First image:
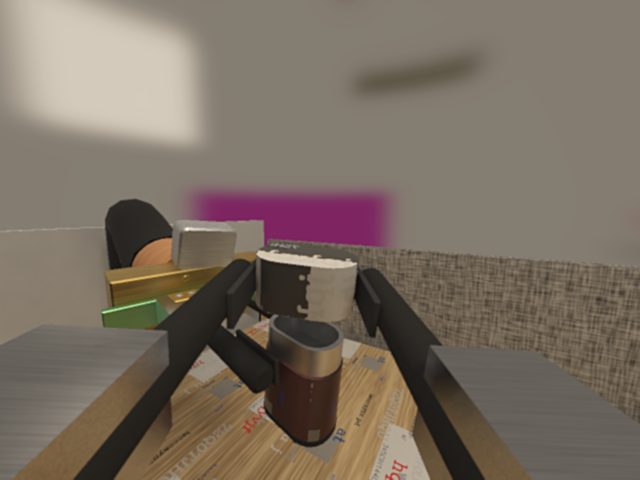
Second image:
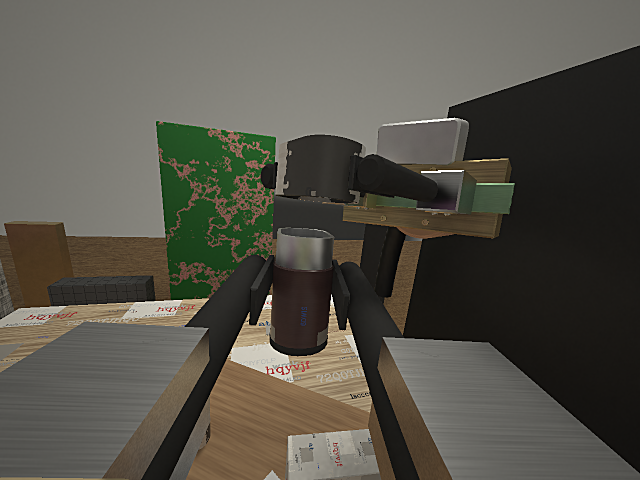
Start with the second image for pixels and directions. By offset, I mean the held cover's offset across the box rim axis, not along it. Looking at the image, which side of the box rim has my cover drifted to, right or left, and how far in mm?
Right, 3.6 mm
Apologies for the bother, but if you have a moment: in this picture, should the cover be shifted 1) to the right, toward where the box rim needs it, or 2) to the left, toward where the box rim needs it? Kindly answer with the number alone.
2
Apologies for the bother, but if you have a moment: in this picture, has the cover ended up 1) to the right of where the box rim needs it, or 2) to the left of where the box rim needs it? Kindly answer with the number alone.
1
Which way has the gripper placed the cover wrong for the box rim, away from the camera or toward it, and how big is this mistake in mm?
Away from the camera, 2.2 mm.
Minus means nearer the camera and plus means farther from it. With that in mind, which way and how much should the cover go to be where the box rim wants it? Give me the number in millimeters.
-2.2 mm
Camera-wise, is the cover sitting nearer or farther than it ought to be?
farther
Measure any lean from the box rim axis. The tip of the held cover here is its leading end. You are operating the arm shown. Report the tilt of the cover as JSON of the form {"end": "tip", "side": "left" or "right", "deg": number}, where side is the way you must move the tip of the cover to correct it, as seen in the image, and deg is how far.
{"end": "tip", "side": "right", "deg": 2.1}
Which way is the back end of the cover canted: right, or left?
It's canted right.
